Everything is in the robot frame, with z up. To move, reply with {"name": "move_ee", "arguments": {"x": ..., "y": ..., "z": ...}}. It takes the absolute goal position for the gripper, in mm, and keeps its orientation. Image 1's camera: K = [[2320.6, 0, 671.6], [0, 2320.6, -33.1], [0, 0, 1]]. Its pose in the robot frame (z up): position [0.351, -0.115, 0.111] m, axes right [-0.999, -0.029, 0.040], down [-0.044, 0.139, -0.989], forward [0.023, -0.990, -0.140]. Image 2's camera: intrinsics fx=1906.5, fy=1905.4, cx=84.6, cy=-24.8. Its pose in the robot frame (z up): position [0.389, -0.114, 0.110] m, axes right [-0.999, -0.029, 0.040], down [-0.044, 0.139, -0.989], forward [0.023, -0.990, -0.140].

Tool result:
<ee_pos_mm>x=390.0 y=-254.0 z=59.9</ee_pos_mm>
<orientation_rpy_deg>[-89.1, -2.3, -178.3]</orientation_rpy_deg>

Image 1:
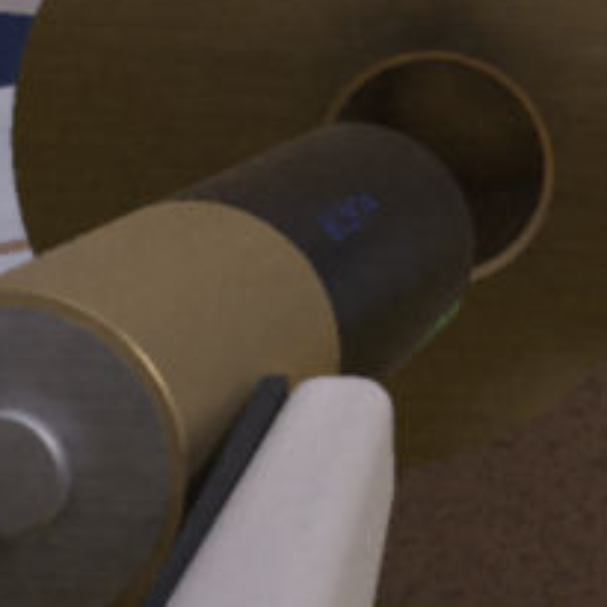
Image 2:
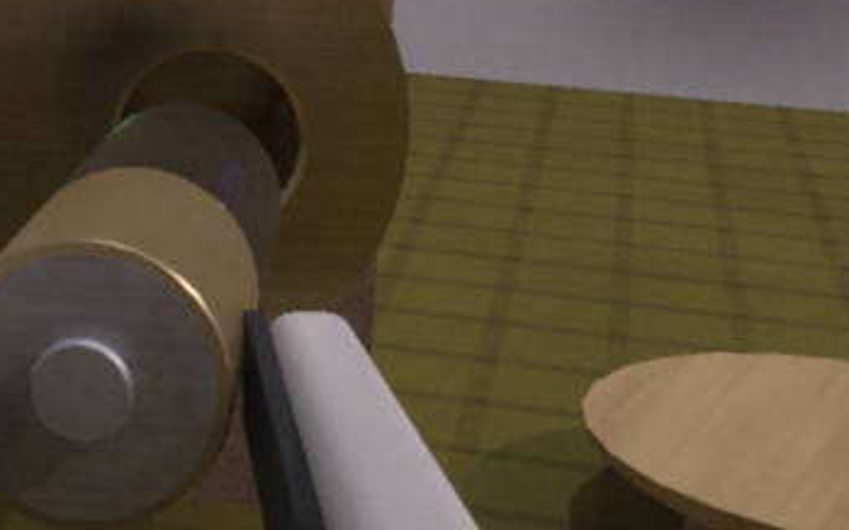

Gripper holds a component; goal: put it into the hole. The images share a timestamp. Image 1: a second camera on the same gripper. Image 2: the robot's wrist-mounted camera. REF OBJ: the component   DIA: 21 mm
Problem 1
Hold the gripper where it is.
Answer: {"name": "move_ee", "arguments": {"x": 390.0, "y": -254.0, "z": 59.9}}
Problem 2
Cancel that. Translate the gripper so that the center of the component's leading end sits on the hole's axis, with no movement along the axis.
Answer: {"name": "move_ee", "arguments": {"x": 386.4, "y": -254.0, "z": 61.4}}
